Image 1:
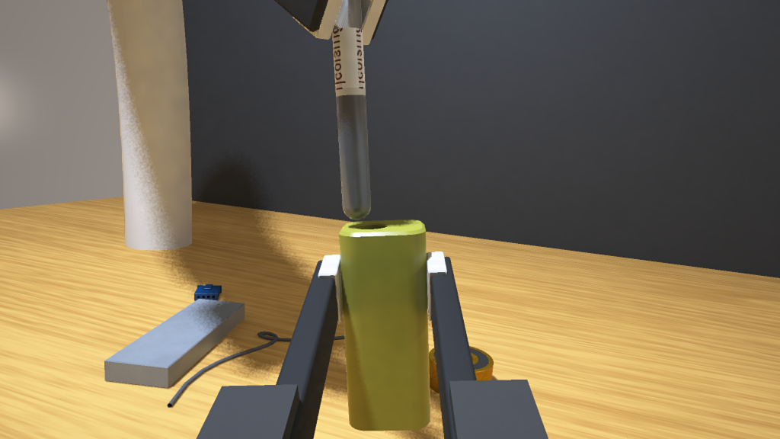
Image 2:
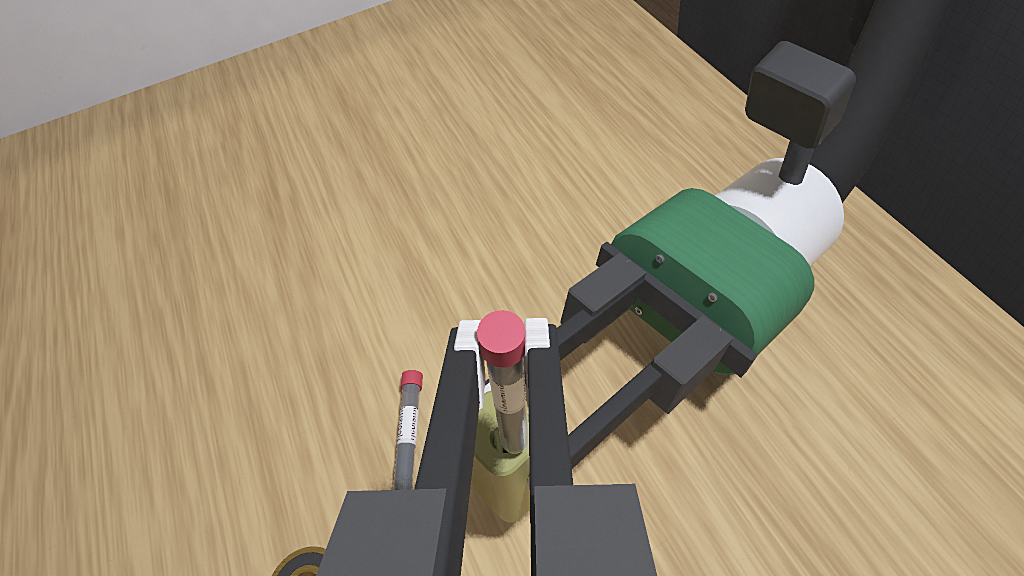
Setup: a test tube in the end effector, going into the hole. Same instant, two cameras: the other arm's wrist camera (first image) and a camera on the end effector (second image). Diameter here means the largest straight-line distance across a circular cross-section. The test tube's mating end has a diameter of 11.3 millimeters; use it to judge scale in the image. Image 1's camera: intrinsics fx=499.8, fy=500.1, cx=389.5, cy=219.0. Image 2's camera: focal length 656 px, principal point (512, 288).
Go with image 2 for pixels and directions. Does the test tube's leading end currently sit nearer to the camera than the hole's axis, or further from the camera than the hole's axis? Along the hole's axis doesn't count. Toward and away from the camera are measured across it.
nearer

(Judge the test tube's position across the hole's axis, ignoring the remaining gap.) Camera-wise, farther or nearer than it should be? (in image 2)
Nearer

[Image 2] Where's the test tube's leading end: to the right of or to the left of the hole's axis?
right
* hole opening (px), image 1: (371, 226)
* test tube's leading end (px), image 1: (357, 219)
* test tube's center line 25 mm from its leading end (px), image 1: (354, 156)
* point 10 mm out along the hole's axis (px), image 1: (370, 201)
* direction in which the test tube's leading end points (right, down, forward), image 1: [0.04, 0.99, 0.15]
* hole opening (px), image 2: (506, 437)
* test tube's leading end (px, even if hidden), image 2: (515, 443)
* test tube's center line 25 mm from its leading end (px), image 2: (512, 421)
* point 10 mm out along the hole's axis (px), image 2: (504, 429)
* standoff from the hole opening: 3.0 mm
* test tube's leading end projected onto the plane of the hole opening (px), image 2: (515, 445)
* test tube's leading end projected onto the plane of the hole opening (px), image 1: (357, 226)

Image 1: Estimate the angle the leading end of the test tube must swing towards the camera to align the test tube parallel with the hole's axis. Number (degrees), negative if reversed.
0
